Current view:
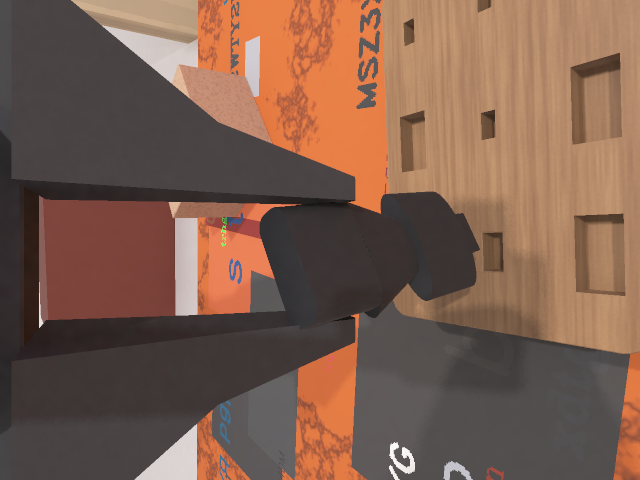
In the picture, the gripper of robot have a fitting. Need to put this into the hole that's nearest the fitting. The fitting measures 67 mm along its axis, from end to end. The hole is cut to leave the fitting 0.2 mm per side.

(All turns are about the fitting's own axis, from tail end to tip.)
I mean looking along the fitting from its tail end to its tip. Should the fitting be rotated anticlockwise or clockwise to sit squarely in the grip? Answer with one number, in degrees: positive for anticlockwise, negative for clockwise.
-24
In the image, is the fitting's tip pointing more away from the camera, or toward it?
away
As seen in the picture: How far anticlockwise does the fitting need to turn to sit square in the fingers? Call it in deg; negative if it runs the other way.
-24
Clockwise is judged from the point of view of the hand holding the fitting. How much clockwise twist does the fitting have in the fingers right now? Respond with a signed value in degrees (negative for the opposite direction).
-24
